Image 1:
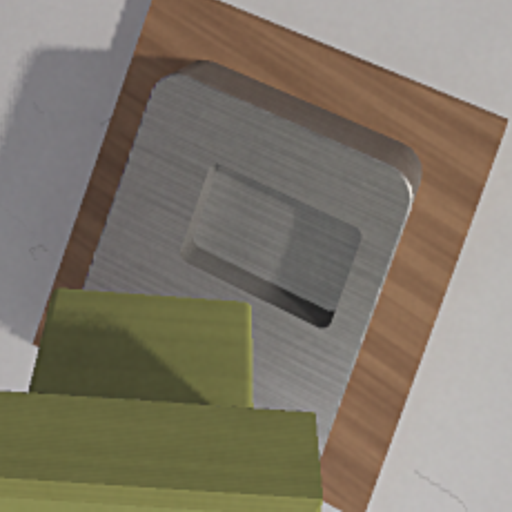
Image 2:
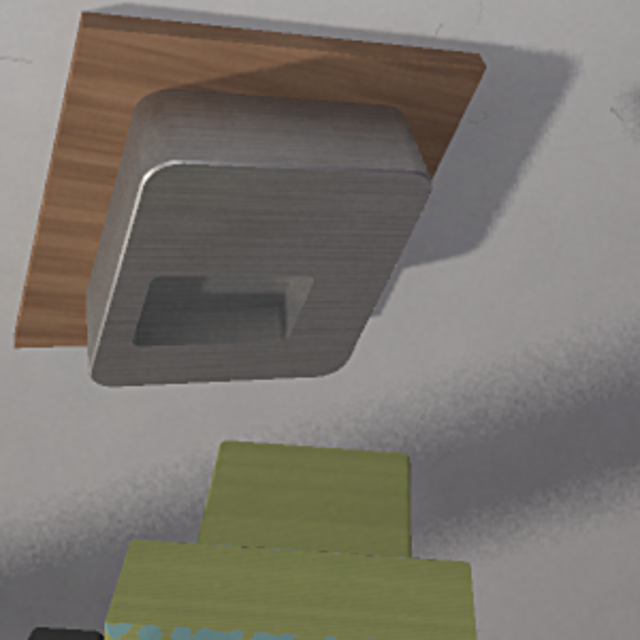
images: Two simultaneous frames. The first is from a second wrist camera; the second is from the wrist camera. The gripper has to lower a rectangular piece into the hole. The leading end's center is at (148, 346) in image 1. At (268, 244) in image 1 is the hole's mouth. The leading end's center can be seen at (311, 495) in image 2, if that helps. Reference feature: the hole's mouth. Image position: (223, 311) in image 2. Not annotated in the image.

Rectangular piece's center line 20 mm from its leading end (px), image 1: (132, 490)
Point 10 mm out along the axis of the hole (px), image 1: (252, 267)
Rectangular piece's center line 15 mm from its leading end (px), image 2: (300, 595)
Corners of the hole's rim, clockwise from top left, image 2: (152, 276), (315, 275), (287, 341), (130, 346)
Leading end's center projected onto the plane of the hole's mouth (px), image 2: (268, 290)
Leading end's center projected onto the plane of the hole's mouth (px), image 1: (223, 256)
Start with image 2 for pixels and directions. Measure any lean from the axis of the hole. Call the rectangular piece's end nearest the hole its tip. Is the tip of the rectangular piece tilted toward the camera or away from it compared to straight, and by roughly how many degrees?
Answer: Away from the camera, 21°
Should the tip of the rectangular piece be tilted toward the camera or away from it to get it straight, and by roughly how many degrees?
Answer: Toward the camera, 21°
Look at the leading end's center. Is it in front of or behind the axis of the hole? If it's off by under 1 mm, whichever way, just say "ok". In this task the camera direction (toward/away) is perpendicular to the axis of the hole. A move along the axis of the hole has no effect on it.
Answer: In front
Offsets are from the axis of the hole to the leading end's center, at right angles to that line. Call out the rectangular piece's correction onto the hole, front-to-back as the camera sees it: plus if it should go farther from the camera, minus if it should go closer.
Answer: +2.3 mm
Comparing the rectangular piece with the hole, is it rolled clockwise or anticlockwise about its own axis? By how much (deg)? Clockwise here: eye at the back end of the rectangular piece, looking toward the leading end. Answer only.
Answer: Anticlockwise, 12°
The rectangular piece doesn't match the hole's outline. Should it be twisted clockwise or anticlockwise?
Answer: clockwise
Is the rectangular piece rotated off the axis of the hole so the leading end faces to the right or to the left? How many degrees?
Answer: Right, 14°
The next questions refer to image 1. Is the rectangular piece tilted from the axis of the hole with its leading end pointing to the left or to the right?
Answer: Left
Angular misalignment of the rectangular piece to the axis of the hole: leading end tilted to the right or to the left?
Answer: Left
